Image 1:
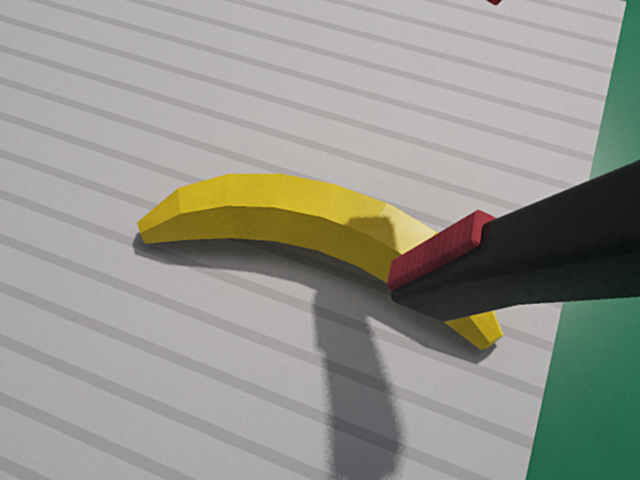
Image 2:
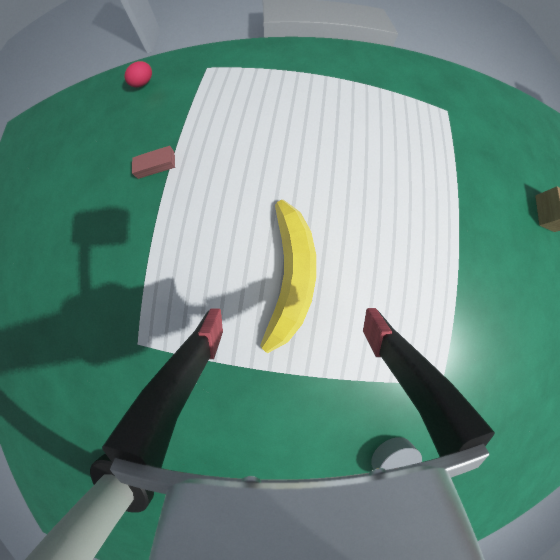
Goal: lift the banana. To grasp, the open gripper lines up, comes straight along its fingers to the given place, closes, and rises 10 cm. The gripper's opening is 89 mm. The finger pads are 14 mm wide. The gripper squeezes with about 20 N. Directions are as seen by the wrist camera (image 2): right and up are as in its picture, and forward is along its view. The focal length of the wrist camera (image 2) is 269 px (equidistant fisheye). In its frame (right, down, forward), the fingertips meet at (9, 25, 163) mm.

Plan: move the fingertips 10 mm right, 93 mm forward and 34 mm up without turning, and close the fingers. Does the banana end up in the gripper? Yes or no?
Yes
